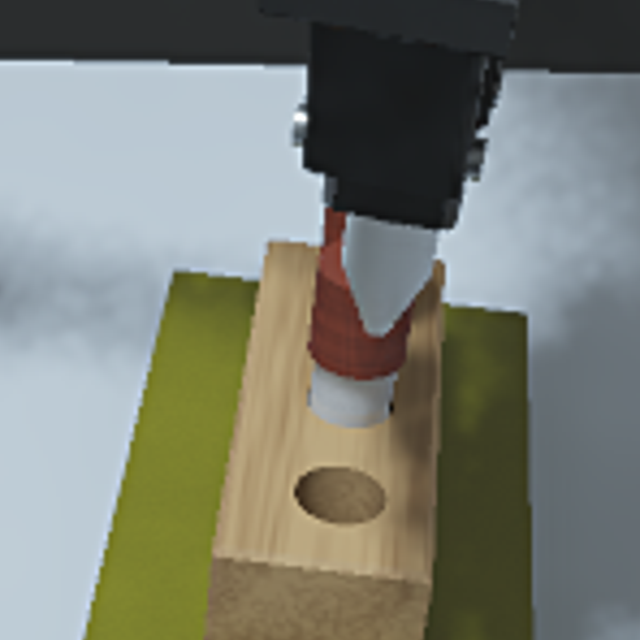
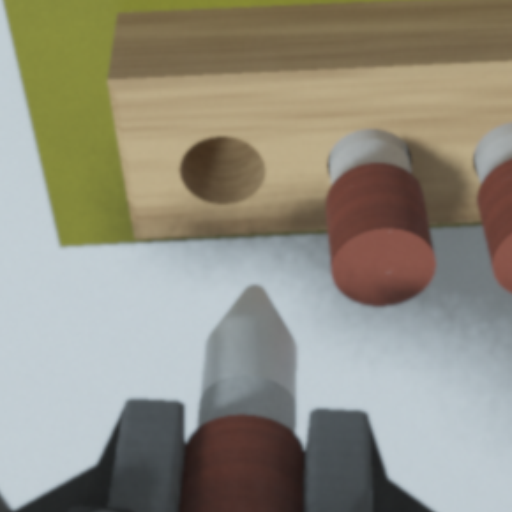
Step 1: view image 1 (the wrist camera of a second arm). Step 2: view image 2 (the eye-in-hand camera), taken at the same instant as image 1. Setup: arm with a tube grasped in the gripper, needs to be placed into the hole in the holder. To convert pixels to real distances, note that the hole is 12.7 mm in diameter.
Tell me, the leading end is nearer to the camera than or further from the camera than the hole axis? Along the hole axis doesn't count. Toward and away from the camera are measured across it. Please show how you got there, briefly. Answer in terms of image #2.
Image #2: leading end at (254, 292), hole at (222, 171)
Image #1: leading end at (376, 328), hole at (340, 495)
Let g be the gap along the axis, d the offset away from image #2's camera, and s the offset to the right in image #2
s ≈ 4.5 mm
In image #2 it looks 16.1 mm out along the axis: 0.6 g + 0.8 d - 0.02 s = 16.1
In image #1 it looks 22.2 mm out along the axis: 0.78 g - 0.03 d + 0.62 s = 22.2
Solving: g = 24.9 mm, d = 1.5 mm
Answer: Further
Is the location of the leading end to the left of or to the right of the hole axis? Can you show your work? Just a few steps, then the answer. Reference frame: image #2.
Leading end at (254, 292), hole at (222, 171)
Gap along the axis ≈ 24.8 mm
Pushed straight in, it lands at (253, 179)
Its miss has a component of 30.5 px to the right
Scale that way ≈ 6.74 px/mm
Offset = 30.5 / 6.74 = 4.5 mm
Answer: Right
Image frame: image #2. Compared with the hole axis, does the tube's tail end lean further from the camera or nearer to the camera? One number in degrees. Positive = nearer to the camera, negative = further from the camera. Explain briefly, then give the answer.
If it were straight, the tube would be seen about 43° from end-on
It's seen about 44° from end-on
Its tail end leans 44 - 43 = 1° further from the camera, so its leading end points nearer to the camera
Answer: -1
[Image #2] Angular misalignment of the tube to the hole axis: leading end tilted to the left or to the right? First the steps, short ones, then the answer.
Leading end at (254, 292)
30 mm back along its center line: (243, 471)
If it were straight, that would be at (257, 469)
The difference has a component of 13.7 px to the left
At about 8.67 px/mm, that's 13.7 / 8.67 = 1.6 mm
Its tail end leans asin(1.6 / 30) = 3° that way, so its leading end points to the right
Answer: Right
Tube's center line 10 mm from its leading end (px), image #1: (386, 266)
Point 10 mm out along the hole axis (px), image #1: (348, 437)
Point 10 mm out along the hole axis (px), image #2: (221, 213)
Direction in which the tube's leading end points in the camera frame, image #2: [-0.01, -0.69, 0.73]
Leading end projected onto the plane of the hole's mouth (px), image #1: (355, 476)
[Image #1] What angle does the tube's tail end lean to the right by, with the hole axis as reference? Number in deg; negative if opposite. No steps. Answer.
1
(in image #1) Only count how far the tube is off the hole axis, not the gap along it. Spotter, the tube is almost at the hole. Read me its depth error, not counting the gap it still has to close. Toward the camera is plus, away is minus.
-4.5 mm
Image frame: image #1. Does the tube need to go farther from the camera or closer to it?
Closer to the camera, by 4.5 mm.
